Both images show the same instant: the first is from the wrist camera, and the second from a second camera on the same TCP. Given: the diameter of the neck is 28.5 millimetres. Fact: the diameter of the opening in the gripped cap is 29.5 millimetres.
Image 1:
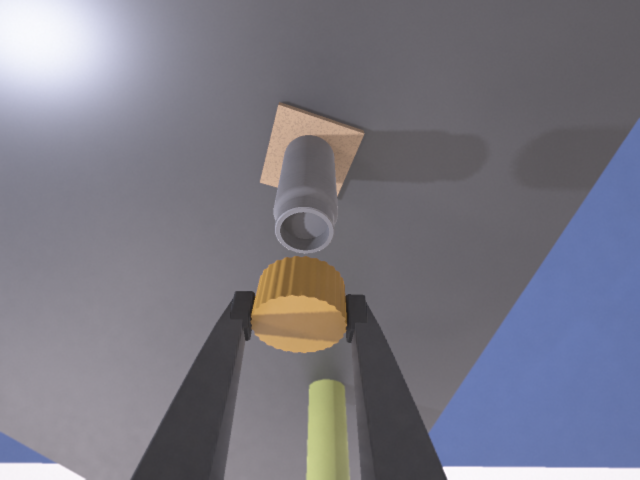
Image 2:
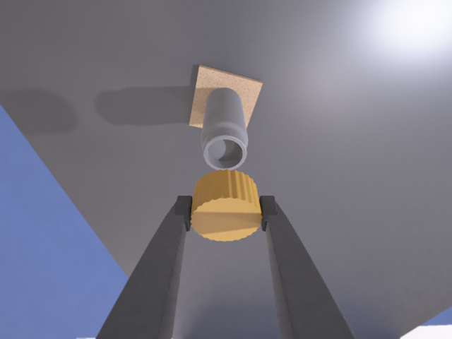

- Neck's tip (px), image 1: (304, 232)
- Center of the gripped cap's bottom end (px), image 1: (302, 287)
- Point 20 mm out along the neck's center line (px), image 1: (302, 261)
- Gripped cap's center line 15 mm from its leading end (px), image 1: (299, 319)
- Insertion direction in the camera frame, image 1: [0.00, -0.65, 0.76]
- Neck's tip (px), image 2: (224, 154)
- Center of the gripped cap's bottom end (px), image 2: (225, 193)
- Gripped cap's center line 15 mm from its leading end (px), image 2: (226, 216)
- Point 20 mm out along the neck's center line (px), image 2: (225, 175)
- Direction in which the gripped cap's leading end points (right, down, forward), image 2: [-0.04, -0.65, 0.76]
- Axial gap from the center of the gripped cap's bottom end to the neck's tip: 34.2 mm
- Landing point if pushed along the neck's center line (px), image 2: (224, 154)
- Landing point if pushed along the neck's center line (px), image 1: (305, 232)
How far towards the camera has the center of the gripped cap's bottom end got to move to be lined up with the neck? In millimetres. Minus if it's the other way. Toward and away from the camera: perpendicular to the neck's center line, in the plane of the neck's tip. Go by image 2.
0.1
